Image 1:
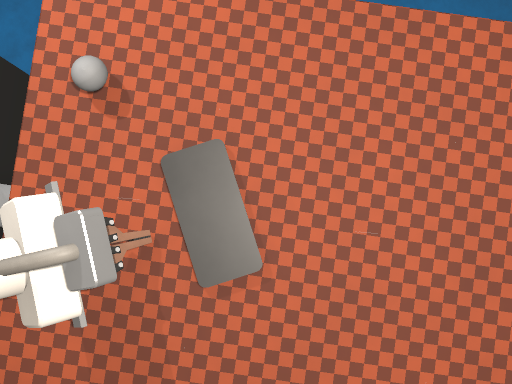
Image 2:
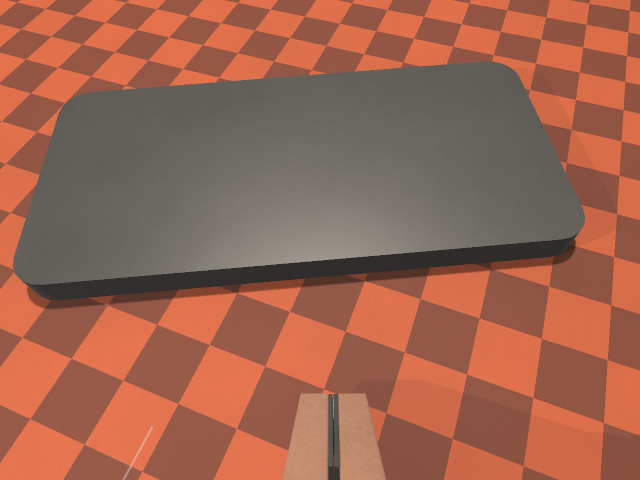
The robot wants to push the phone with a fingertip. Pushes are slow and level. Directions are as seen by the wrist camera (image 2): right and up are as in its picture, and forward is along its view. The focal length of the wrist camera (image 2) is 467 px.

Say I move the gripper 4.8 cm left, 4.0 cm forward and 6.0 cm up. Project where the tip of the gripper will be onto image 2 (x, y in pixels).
(163, 158)

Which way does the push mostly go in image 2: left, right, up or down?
up

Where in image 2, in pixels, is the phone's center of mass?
(297, 166)

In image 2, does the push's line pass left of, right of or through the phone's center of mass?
Left of it

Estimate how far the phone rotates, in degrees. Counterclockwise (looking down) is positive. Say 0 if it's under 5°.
-31
